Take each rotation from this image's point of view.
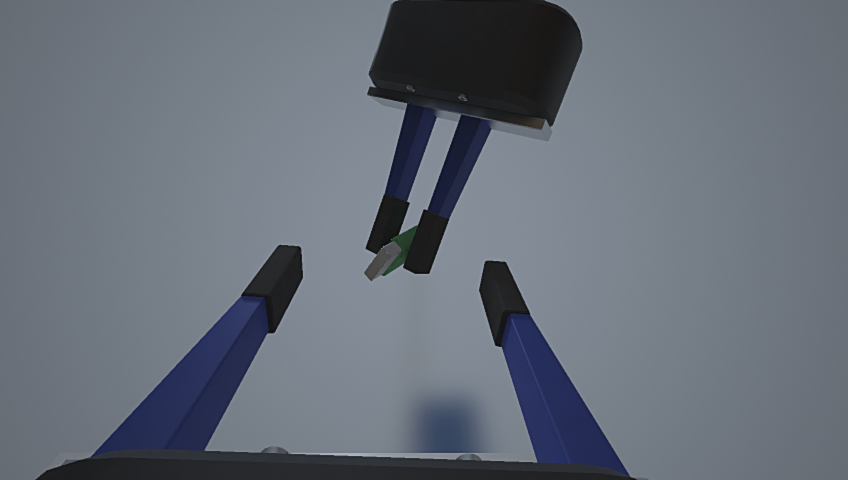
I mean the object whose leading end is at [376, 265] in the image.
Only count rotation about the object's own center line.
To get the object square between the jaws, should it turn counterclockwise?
yes
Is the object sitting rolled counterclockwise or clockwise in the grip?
clockwise
